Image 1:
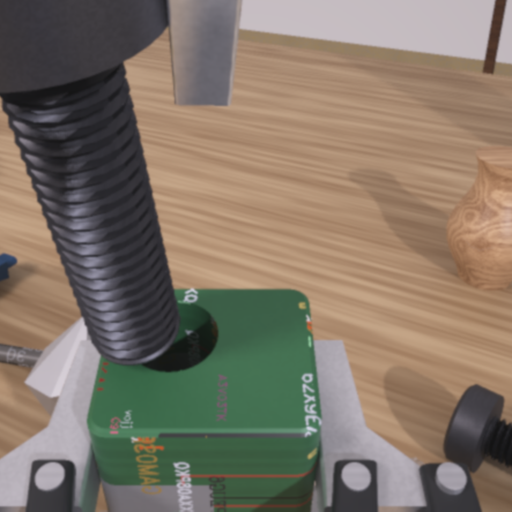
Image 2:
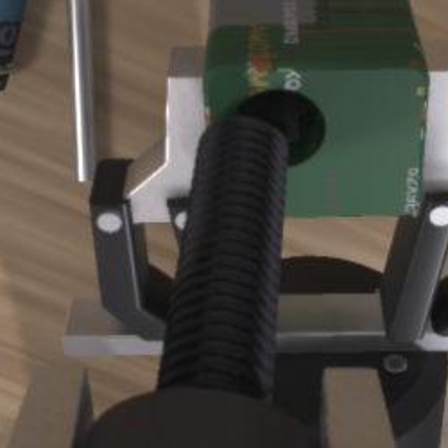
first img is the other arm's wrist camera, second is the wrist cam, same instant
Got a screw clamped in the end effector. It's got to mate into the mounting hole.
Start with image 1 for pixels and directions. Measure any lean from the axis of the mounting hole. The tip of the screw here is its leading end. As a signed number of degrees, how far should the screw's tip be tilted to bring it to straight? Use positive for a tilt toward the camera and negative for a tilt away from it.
+5°
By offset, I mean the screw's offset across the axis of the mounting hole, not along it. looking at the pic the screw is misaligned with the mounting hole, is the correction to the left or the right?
to the right
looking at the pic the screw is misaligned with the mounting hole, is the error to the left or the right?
to the left
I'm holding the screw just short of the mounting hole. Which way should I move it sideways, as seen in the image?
Right.
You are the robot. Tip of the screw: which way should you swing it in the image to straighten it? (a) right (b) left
b
